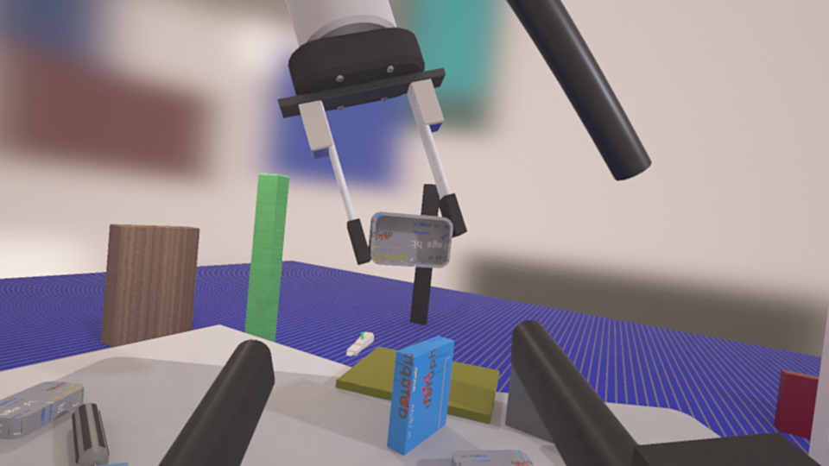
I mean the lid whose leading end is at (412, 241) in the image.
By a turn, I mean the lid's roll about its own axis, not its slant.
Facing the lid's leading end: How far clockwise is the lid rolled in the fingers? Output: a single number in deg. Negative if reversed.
19.6
